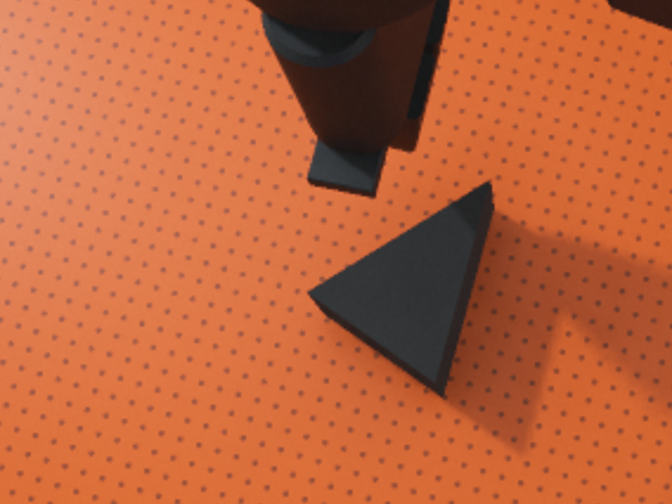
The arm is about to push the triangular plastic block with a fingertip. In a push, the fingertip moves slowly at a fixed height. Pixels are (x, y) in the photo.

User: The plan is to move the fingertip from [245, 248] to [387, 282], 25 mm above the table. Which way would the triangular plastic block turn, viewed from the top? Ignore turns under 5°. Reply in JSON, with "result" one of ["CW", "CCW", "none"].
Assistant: {"result": "CCW"}
